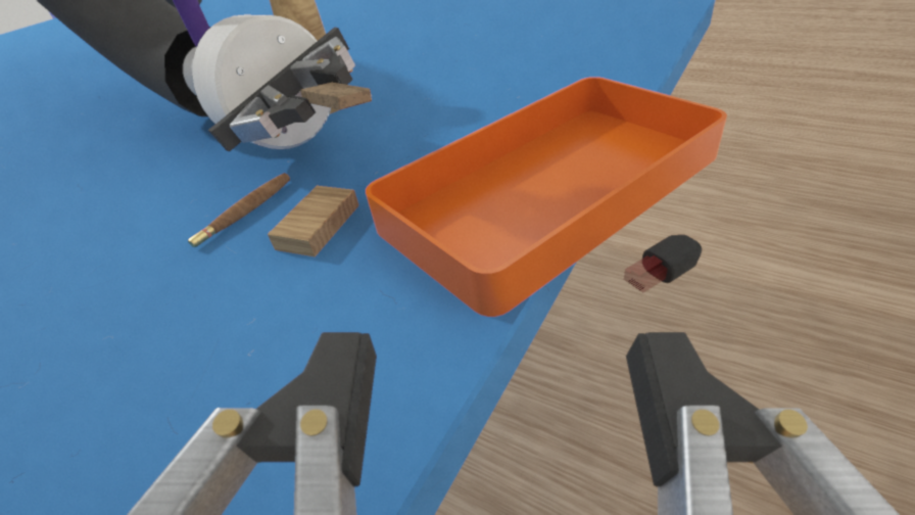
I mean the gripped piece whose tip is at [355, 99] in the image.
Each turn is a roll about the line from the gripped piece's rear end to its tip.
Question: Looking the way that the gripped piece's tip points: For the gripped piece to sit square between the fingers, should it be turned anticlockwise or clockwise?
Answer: clockwise
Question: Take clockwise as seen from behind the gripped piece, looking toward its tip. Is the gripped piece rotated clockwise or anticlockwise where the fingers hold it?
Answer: anticlockwise
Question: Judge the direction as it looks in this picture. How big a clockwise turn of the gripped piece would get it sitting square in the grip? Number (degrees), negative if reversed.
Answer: -24
